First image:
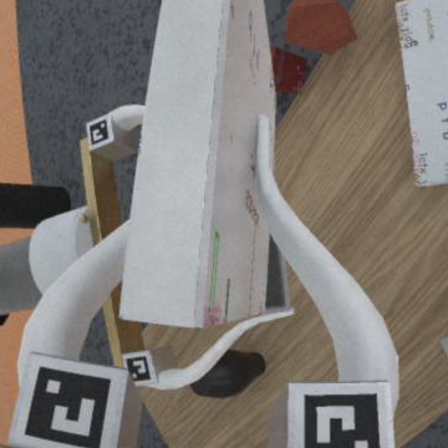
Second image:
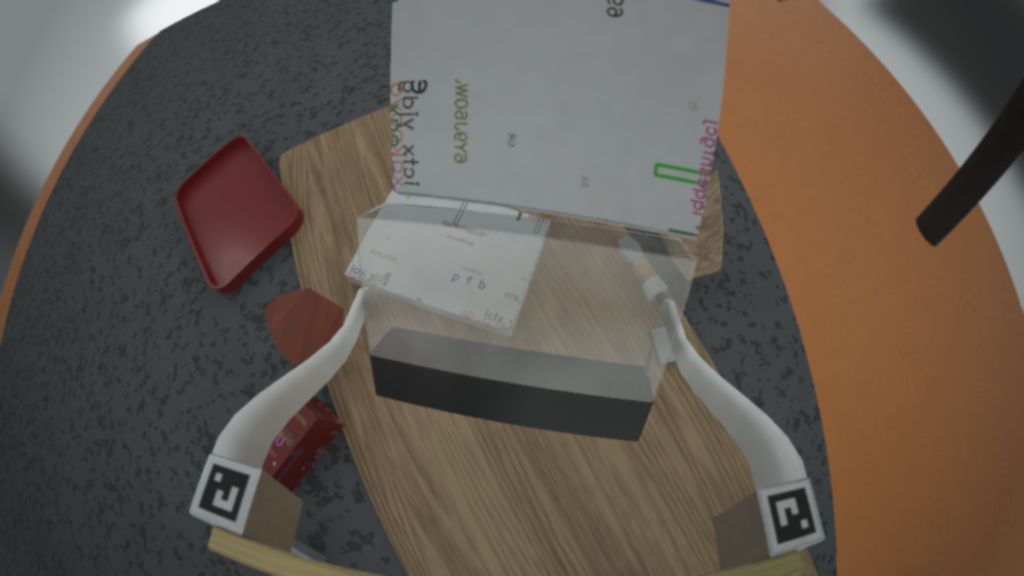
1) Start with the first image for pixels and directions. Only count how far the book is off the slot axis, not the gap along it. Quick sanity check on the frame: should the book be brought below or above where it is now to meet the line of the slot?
Above

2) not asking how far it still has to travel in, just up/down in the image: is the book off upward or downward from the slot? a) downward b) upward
a

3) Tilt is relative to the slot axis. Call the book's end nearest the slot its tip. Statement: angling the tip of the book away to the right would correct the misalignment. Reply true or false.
false

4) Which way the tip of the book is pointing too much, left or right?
It points too much to the right.

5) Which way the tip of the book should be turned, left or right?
It should be turned to the left.

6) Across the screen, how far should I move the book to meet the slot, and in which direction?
1.4 mm to the left

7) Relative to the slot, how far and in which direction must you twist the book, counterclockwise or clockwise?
Twist it 9° counterclockwise.
